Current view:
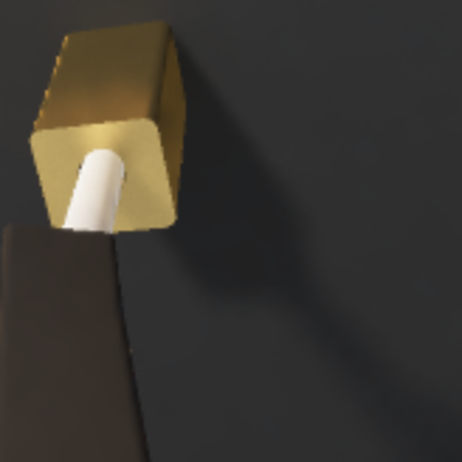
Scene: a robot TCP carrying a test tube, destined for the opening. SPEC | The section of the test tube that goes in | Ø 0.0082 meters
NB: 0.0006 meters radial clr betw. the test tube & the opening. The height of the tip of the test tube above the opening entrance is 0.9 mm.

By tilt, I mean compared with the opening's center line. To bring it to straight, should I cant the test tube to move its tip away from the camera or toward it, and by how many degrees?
Tip toward the camera, 12°
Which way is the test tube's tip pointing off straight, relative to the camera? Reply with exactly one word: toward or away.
away
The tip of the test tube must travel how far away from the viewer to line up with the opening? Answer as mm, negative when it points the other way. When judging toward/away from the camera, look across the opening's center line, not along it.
2.5
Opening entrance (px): (101, 175)
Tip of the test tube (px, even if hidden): (103, 167)
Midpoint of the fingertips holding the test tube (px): (49, 308)
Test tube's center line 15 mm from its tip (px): (96, 196)
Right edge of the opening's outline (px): (124, 180)
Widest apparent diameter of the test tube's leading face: 38 px
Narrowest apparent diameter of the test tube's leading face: 35 px
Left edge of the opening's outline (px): (78, 169)
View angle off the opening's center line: 33 deg
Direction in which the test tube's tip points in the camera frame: [0.13, -0.27, 0.95]
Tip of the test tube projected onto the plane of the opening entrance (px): (104, 164)
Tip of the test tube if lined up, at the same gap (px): (101, 177)
